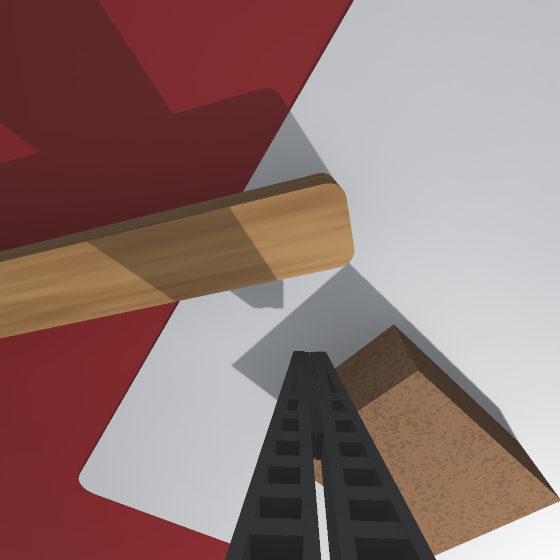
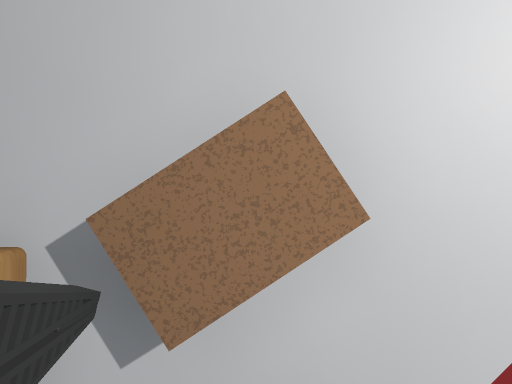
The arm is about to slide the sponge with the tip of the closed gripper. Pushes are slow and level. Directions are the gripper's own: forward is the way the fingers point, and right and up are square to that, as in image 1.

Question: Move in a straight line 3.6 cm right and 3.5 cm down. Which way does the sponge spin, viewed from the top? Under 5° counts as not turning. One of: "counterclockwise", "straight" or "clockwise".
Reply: straight

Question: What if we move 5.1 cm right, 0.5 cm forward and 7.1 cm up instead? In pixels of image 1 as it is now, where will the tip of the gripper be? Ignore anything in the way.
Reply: (477, 182)

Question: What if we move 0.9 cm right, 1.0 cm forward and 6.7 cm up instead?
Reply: (341, 192)

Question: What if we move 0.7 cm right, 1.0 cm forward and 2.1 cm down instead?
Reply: (319, 385)
